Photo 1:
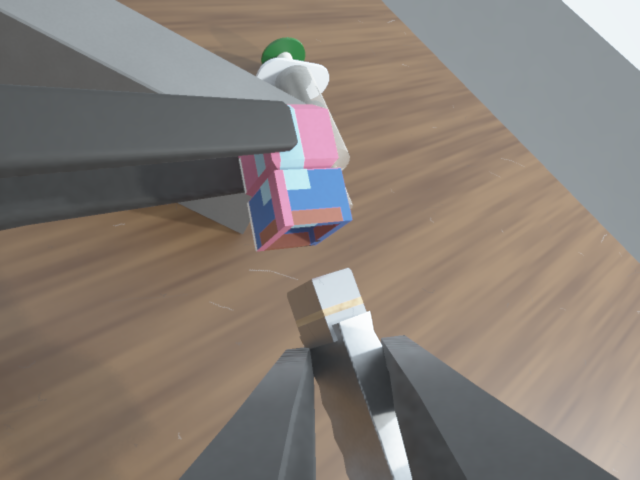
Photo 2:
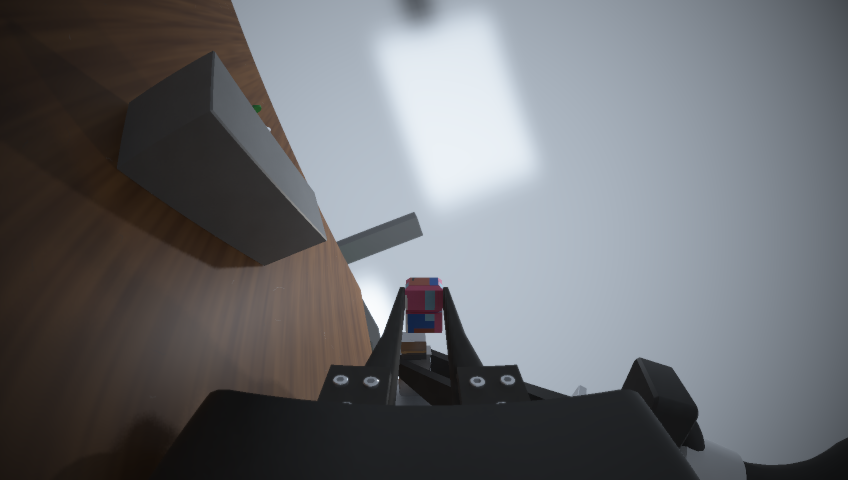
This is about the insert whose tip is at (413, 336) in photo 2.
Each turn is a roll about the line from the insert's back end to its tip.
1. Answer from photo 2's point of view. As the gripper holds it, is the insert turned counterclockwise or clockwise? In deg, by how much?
29.0° counterclockwise
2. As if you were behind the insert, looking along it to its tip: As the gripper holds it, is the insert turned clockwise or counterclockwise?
Clockwise
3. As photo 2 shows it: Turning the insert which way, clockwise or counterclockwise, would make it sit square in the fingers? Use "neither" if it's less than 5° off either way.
Clockwise
